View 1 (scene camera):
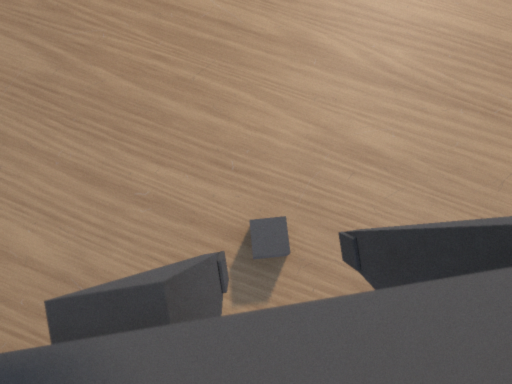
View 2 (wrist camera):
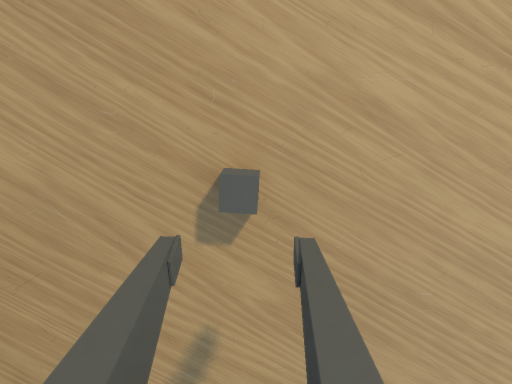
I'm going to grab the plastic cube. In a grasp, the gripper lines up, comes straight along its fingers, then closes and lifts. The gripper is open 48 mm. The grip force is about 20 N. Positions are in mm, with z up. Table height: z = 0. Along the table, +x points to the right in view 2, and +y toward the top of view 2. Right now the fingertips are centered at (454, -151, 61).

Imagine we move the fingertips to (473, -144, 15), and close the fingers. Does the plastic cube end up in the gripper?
No.

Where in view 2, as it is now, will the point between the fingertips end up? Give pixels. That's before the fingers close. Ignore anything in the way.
(278, 204)
